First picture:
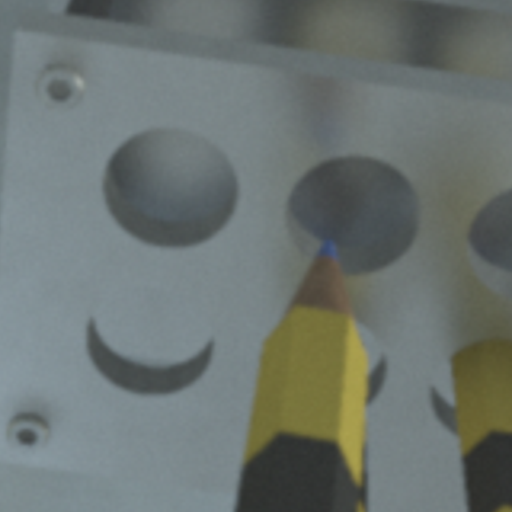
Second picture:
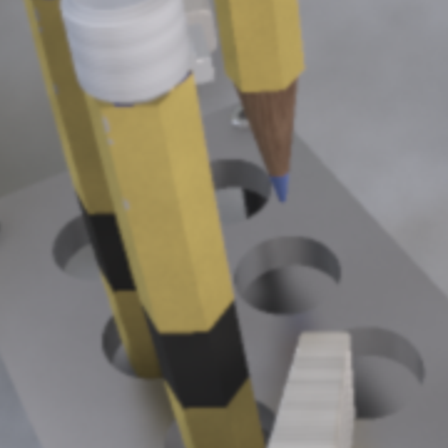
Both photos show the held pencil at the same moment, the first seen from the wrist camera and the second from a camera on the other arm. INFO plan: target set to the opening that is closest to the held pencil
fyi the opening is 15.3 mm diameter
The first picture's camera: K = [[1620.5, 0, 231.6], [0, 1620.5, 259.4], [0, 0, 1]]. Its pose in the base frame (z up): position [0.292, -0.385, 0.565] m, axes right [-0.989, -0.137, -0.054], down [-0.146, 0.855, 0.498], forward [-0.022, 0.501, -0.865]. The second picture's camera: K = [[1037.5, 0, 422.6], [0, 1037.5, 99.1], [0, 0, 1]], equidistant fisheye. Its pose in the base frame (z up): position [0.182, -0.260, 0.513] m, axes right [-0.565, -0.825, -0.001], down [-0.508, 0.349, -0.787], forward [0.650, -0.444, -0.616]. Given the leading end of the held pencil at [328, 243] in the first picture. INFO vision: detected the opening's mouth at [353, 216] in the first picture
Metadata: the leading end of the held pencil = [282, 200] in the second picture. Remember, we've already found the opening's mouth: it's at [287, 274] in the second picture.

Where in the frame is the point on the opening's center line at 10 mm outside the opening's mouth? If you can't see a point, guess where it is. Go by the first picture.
[354, 260]

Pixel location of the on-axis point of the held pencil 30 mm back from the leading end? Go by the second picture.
[257, 10]

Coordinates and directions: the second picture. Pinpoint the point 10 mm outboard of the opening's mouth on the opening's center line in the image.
[280, 224]

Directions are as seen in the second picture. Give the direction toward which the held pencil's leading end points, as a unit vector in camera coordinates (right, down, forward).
[0.03, 0.82, 0.58]

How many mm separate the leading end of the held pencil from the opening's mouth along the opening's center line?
11 mm

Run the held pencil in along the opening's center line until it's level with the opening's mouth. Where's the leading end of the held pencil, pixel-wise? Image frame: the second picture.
[289, 254]

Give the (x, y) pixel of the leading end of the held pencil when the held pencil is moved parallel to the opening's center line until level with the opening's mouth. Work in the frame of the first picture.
[328, 195]

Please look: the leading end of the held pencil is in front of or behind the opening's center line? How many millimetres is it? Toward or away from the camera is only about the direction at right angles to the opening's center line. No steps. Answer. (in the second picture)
behind, 4 mm

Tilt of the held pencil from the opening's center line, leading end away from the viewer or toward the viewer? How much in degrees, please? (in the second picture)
toward, 3°

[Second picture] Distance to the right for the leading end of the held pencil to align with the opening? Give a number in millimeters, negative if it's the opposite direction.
-1
